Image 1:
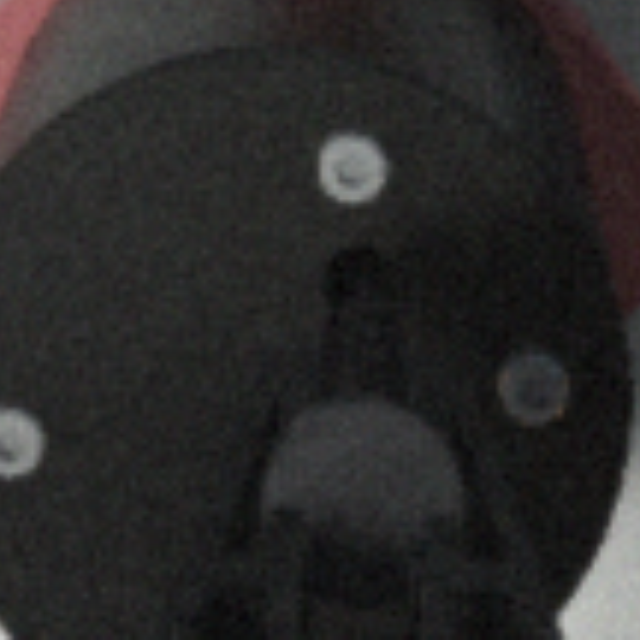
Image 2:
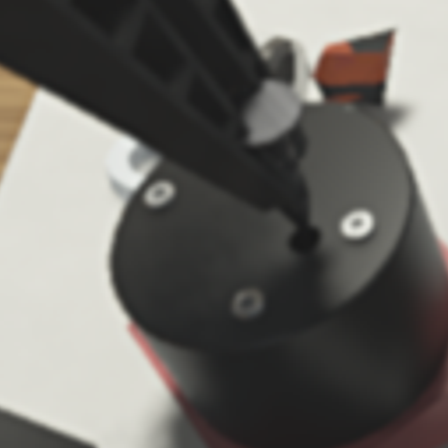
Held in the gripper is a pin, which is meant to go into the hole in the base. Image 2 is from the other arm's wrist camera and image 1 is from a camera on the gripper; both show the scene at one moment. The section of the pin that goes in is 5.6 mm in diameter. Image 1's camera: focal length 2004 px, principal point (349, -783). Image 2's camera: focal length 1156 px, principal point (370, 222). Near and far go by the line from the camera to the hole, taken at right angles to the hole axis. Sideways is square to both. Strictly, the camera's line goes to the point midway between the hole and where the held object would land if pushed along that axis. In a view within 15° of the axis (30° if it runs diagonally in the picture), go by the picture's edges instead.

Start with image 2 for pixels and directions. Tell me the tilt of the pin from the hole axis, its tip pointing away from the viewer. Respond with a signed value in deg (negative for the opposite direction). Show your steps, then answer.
Tip at (306, 234)
20 mm back along its center line: (274, 150)
If it were straight, that would be at (265, 151)
The difference has a component of 2.9 px toward the viewer
At about 4.44 px/mm, that's 2.9 / 4.44 = 0.7 mm
Its rear end leans asin(0.7 / 20) = 2° that way, so its tip points away from the viewer
=> 2

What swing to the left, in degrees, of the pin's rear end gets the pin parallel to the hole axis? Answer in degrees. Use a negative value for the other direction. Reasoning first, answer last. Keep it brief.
Tip at (306, 234)
20 mm back along its center line: (274, 150)
If it were straight, that would be at (265, 151)
The difference has a component of 8.4 px to the right
At about 6.68 px/mm, that's 8.4 / 6.68 = 1.3 mm
Its rear end leans asin(1.3 / 20) = 4° that way, so its tip points to the left
=> 4

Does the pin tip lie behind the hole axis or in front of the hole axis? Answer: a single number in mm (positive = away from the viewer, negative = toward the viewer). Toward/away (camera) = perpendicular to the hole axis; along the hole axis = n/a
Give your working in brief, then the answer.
Image 2: tip at (306, 234), hole at (304, 239)
Image 1: tip at (362, 282), hole at (361, 283)
Let g be the gap along the axis, d the offset away from image 2's camera, and s the offset to the right in image 2
s ≈ 0.6 mm
In image 2 it looks 0.5 mm out along the axis: 0.69 g + 0.72 d = 0.5
In image 1 it looks 0.1 mm across the axis (right is positive): -0.89 d - 0.46 s = 0.1
Solving: g = 1.2 mm, d = -0.4 mm
=> -0.4
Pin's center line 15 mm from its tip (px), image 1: (362, 388)
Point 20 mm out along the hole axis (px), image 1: (361, 451)
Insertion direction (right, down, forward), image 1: [0.01, -0.02, 1.00]
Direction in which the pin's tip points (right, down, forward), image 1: [0.01, 0.05, 1.00]
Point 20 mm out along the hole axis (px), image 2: (263, 157)
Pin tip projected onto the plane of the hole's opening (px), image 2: (308, 238)
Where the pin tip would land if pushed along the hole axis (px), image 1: (362, 273)
